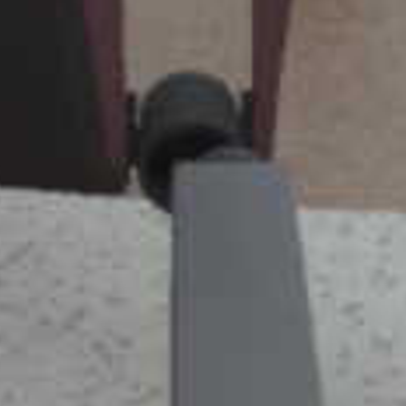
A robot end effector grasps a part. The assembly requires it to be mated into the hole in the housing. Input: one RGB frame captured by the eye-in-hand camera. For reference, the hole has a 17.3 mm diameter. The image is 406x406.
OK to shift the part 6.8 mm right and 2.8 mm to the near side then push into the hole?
Not yet. That move goes the wrong way. Move the part 6.8 mm left and 2.8 mm to the near side. Then guide it straight in.
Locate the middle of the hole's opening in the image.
(191, 172)
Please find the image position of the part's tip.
(228, 182)
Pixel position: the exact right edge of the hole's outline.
(237, 168)
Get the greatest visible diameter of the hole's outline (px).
92
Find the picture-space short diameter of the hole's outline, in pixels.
78
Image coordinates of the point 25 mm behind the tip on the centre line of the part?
(233, 256)
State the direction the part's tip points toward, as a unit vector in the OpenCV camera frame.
[0.00, -0.31, 0.95]
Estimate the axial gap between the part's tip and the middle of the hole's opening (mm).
0.3
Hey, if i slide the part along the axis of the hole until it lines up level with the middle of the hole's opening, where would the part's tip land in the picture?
(228, 181)
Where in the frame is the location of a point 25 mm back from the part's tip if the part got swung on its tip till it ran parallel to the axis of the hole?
(237, 258)
